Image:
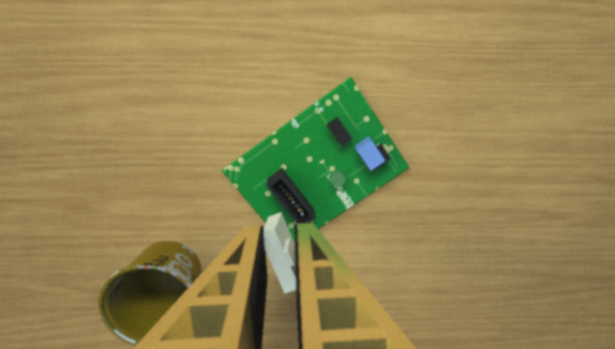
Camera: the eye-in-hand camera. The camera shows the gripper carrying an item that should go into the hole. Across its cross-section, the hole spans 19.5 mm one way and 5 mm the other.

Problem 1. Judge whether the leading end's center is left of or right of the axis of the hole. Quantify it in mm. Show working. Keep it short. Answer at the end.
Leading end at [285, 239], hole at [291, 201]
Gap along the axis ≈ 24.3 mm
Pushed straight in, it lands at [286, 212]
Its miss has a component of 5.3 px left
Scale that way ≈ 2.62 px/mm
Offset = 5.3 / 2.62 = 2.0 mm
Final answer: left, 2.0 mm
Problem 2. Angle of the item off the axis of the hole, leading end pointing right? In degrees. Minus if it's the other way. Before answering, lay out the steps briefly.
Leading end at [285, 239]
10 mm back along its center line: [282, 250]
If it were straight, that would be at [285, 252]
The difference has a component of 3.0 px left
At about 3.17 px/mm, that's 3.0 / 3.17 = 0.9 mm
Its back end leans asin(0.9 / 10) = 5° that way, so its leading end points right
Final answer: +5
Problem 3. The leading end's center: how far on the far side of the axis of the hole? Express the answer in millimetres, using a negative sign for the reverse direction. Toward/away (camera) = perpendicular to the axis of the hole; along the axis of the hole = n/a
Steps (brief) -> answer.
Leading end at [285, 239], hole at [291, 201]
Gap along the axis ≈ 24.3 mm
Pushed straight in, it lands at [286, 212]
Its miss has a component of 11.0 px away from the camera
Scale that way ≈ 2.43 px/mm
Offset = 11.0 / 2.43 = 4.5 mm
Final answer: +4.5
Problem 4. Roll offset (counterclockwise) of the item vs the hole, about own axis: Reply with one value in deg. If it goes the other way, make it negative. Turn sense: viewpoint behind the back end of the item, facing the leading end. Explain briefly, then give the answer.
Across its leading end, its midline runs from [279, 241] to [292, 237]
Matched to the hole, that would run from [280, 243] to [291, 236]
So it's rolled about 15° clockwise
Final answer: -15
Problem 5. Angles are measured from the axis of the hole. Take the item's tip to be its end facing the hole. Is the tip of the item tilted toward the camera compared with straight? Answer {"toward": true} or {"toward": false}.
{"toward": false}
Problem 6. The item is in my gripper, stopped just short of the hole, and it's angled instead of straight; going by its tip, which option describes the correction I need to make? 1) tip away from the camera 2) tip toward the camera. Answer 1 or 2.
2
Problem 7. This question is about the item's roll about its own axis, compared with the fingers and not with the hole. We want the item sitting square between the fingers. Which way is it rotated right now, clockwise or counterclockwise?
Right now it's rotated counterclockwise, by 19°.
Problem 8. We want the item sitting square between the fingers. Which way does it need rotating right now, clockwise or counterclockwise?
It needs rotating clockwise, by 19°.
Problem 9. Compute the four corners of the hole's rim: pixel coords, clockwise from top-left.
[270, 186], [281, 178], [311, 217], [301, 224]
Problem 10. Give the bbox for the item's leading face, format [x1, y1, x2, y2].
[268, 212, 302, 266]
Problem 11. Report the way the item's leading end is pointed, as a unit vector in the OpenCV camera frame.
[0.01, -0.32, 0.95]
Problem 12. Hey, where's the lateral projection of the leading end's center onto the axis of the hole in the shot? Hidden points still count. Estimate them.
[291, 227]
